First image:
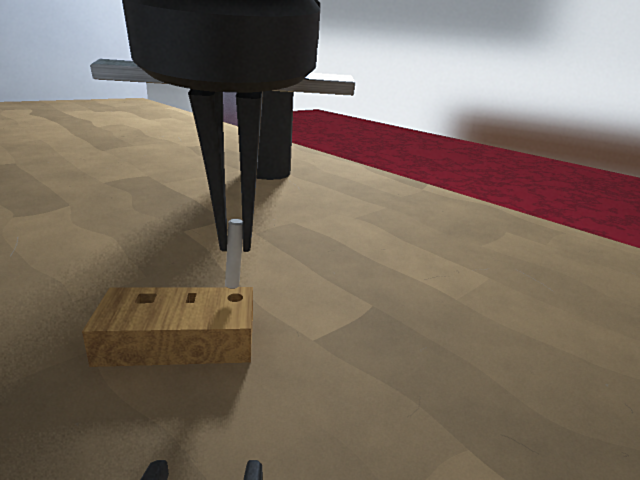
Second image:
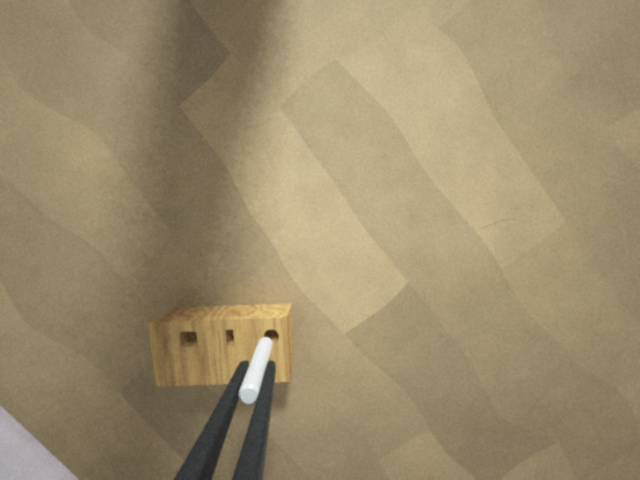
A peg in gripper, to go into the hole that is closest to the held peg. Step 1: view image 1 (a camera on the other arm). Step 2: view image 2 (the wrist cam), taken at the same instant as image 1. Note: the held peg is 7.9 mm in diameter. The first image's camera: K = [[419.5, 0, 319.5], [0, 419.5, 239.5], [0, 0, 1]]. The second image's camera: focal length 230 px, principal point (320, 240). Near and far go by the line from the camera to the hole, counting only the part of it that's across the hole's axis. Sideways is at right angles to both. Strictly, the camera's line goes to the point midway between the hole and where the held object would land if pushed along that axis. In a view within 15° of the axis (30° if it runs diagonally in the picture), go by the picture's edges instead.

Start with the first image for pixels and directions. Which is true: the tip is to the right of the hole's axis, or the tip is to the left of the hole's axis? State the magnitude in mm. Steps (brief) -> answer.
Tip at (232, 286), hole at (235, 297)
Gap along the axis ≈ 7.4 mm
Pushed straight in, it lands at (232, 297)
Its miss has a component of 2.8 px to the left
Scale that way ≈ 1.82 px/mm
Offset = 2.8 / 1.82 = 1.5 mm
Answer: left, 1.5 mm
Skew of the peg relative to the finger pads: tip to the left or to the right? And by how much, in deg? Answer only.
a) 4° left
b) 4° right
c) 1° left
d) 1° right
a
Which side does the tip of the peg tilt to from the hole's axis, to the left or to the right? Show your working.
Tip at (232, 286)
30 mm back along its center line: (235, 236)
If it were straight, that would be at (231, 237)
The difference has a component of 4.4 px to the right
At about 1.94 px/mm, that's 4.4 / 1.94 = 2.3 mm
Its back end leans asin(2.3 / 30) = 4° that way, so its tip points to the left
Answer: left
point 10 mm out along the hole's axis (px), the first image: (234, 282)
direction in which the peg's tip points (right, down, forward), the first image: [-0.13, 0.92, 0.38]
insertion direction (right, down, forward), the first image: [-0.07, 0.90, 0.42]
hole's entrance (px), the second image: (271, 336)
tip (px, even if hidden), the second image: (265, 343)
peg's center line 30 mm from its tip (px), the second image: (253, 380)
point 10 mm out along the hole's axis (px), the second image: (267, 346)
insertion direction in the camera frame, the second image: [0.00, -0.10, 0.99]
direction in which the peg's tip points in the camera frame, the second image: [-0.07, -0.06, 1.00]
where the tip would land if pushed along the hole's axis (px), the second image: (268, 336)
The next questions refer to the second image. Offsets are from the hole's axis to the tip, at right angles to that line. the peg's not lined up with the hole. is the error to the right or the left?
to the left
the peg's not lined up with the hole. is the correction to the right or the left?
to the right
